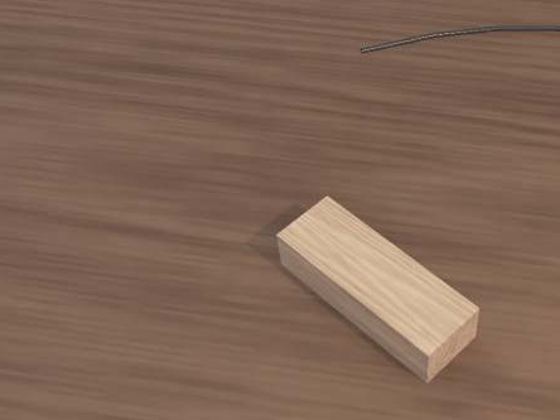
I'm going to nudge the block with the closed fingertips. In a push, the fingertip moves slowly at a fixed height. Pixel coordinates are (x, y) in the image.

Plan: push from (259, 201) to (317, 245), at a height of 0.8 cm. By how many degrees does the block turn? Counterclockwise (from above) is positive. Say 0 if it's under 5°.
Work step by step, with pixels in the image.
In the image, it goes mostly right.
The center of mass is at (374, 285). Projected to the push's height, it's at (375, 290).
The push's line passes through the center of mass.
Pushing right, through the center of mass, slides it with almost no turn.
Answer: 0
